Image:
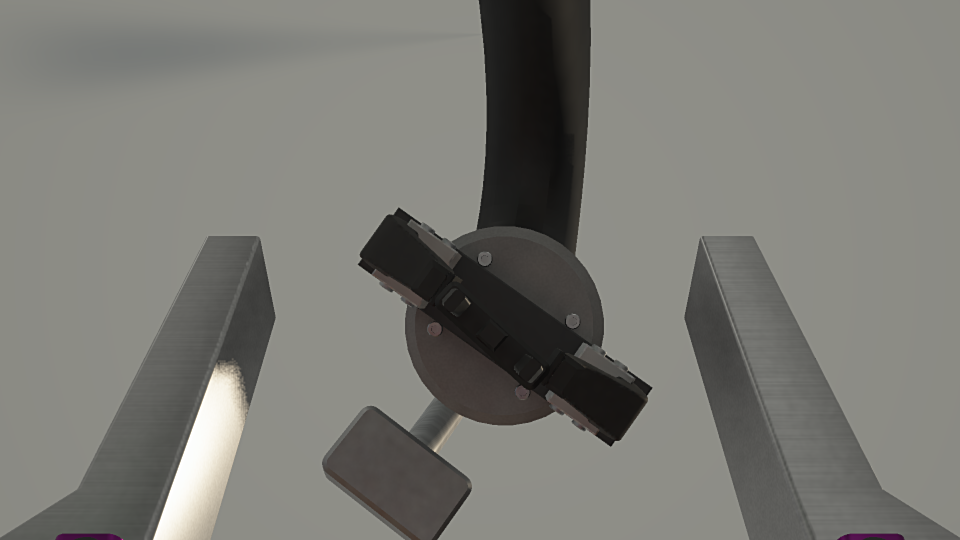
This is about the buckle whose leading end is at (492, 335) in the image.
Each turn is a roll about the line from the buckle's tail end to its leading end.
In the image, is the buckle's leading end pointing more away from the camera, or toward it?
toward
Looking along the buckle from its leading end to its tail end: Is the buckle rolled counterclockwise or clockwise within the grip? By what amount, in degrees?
7° clockwise
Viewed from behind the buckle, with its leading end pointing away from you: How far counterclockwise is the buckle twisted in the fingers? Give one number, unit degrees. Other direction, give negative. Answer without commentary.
+7
